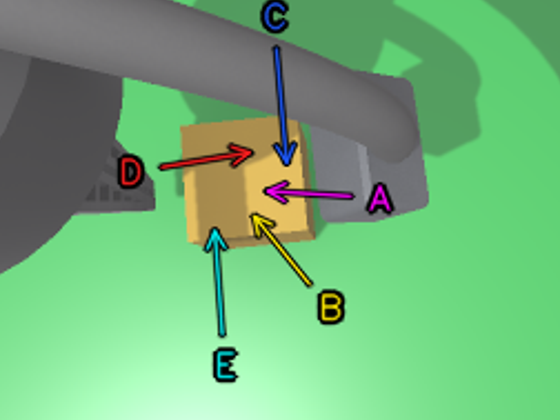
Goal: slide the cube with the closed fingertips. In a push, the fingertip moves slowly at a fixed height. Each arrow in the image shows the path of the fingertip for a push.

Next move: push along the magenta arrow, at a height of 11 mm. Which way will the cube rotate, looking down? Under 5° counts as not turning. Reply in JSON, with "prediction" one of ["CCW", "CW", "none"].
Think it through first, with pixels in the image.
The push goes from [351, 196] to [267, 191].
In the image, it goes mostly left.
The center of mass is at [253, 187]. Projected to the push's height, it's at [257, 191].
The push's line passes through the center of mass.
Pushing left, through the center of mass, slides it with almost no turn.
Answer: {"prediction": "none"}
